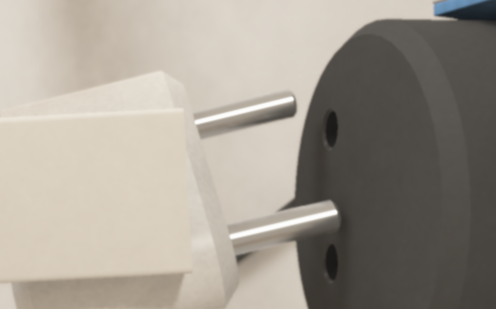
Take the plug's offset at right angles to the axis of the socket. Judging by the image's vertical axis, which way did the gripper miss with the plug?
Up
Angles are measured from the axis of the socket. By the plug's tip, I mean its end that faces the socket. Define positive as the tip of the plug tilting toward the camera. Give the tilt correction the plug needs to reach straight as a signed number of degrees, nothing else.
-6
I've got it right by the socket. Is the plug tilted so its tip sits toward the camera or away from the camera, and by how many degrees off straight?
Tip toward the camera, 6°
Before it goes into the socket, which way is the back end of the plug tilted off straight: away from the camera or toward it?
The back end is tilted 6° away from the camera.
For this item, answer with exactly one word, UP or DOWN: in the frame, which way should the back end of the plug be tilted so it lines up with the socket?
UP
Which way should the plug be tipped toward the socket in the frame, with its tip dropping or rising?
dropping
